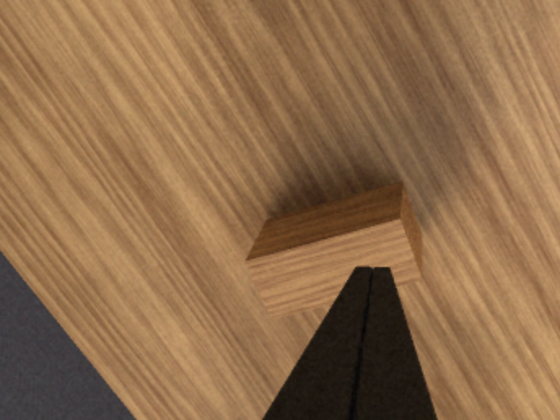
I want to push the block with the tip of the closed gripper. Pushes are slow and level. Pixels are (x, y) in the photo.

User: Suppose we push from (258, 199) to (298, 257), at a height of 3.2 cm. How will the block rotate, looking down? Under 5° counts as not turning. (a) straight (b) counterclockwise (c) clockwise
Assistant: b
